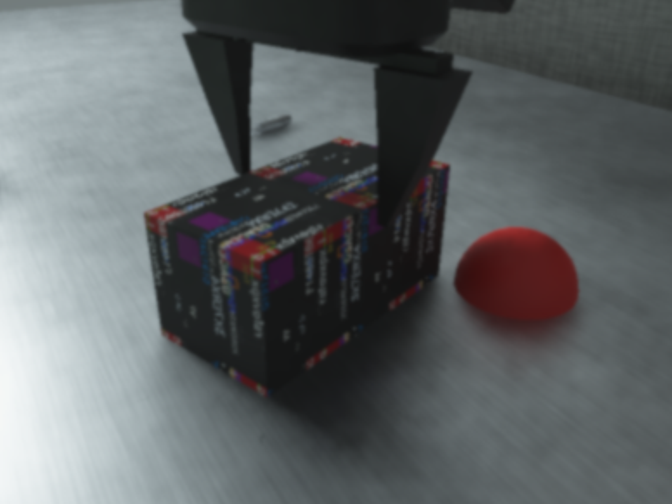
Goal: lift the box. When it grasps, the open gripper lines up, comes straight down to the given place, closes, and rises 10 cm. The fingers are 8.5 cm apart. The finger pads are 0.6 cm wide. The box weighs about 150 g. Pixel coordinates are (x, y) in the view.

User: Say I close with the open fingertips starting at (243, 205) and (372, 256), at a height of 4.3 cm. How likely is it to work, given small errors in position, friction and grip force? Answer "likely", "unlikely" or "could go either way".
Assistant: likely
